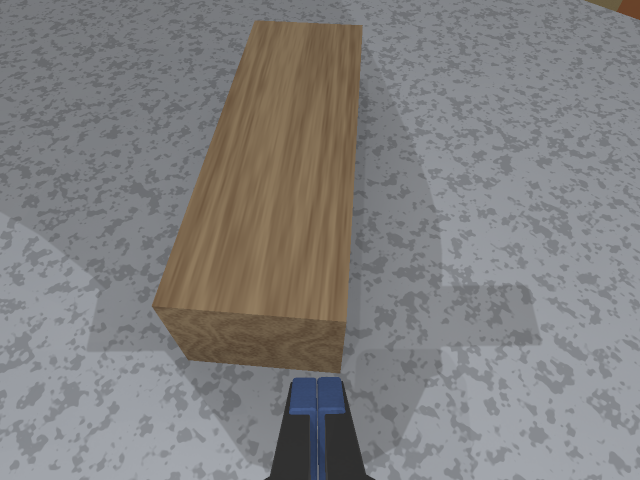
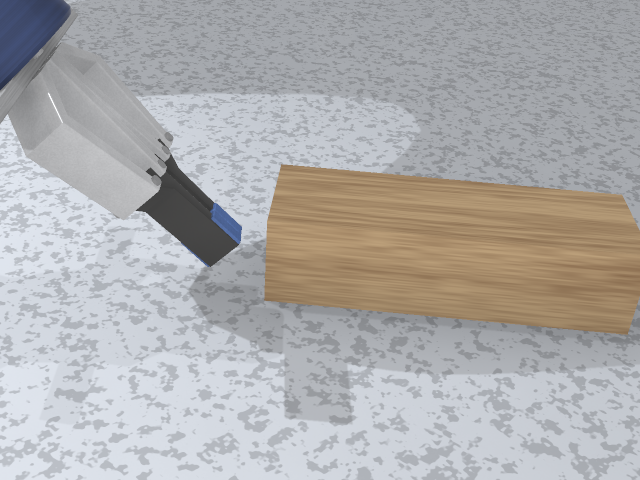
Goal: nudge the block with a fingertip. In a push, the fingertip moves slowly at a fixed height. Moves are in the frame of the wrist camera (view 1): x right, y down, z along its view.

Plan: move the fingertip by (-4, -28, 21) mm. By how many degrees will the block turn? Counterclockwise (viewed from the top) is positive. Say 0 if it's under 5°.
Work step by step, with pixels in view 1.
The push goes from (317, 409) to (305, 305).
In view 1, it goes mostly up.
The center of mass is at (289, 165).
The push's line passes through the center of mass.
Pushing up, through the center of mass, slides it with almost no turn.
Answer: 0
